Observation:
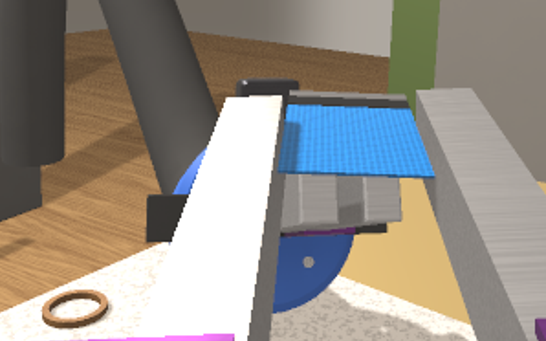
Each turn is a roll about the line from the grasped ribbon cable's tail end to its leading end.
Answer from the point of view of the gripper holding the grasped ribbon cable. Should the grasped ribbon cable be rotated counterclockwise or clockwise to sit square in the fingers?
Counterclockwise
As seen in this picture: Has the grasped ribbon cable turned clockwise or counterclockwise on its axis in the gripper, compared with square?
Clockwise
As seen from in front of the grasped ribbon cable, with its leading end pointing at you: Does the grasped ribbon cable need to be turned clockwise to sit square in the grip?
Yes
